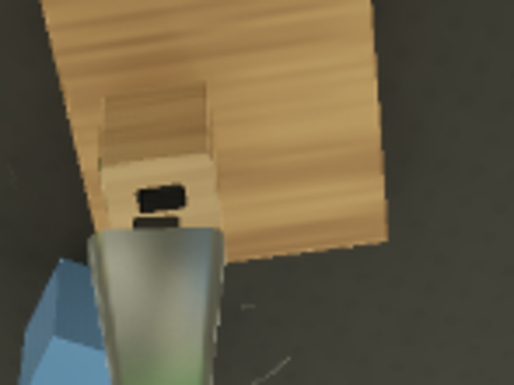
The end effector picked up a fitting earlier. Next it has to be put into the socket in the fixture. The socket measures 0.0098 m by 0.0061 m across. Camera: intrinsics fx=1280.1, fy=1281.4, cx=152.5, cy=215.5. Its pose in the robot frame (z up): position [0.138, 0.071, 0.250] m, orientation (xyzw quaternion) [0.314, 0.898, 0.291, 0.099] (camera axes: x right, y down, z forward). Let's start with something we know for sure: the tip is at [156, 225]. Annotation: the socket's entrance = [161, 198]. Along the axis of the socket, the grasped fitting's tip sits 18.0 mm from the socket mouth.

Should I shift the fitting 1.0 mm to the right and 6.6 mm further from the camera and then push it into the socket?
No. Swing the fitting's rear end 5 degrees nearer to the camera, pivoting on its tip. Roll it 8 degrees anticlockwise, as seen from its rear end. Then make that move, and guide it straight in.
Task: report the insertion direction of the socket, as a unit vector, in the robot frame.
[0.00, 0.00, -1.00]
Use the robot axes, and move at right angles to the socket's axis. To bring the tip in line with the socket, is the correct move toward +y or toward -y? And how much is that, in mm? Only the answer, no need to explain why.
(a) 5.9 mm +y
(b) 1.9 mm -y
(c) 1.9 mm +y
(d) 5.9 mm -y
a
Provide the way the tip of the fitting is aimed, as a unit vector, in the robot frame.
[-0.05, -0.08, -1.00]
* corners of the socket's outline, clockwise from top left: [134, 189], [183, 182], [188, 208], [139, 214]
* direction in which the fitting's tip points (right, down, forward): [-0.02, -0.66, 0.76]
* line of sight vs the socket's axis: 35 degrees
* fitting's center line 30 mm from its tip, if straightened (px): [157, 334]
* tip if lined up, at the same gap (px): [162, 254]
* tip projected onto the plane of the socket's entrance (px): [155, 171]
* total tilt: 5 degrees
